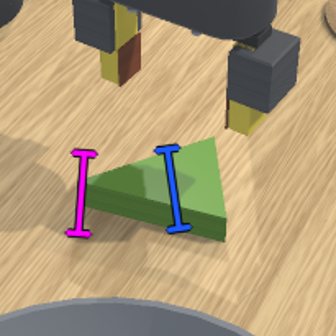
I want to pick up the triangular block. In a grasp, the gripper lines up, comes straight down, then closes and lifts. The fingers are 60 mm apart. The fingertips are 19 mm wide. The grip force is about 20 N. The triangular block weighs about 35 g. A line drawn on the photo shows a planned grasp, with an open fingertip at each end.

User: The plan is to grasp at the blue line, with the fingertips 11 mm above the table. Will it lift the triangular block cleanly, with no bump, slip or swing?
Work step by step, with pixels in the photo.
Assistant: Open fingertips: [167, 149] and [179, 228]
Way in: clear.
The fingers overlap it by 6 mm from their tips.
Width at the pads: 48 mm
Once gripped, the pads press on it about 25° from head-on.
Weight: about 35 g
Center of mass: [172, 189], 1 mm horizontally from the middle of where it's gripped
The pads can hold that.
Answer: Yes
